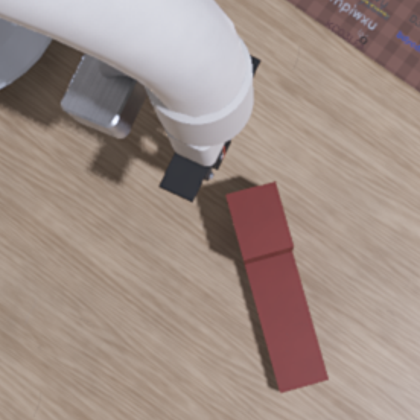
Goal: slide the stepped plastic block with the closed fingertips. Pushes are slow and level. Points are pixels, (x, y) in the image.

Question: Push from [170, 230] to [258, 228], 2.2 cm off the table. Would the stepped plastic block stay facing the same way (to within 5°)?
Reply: No
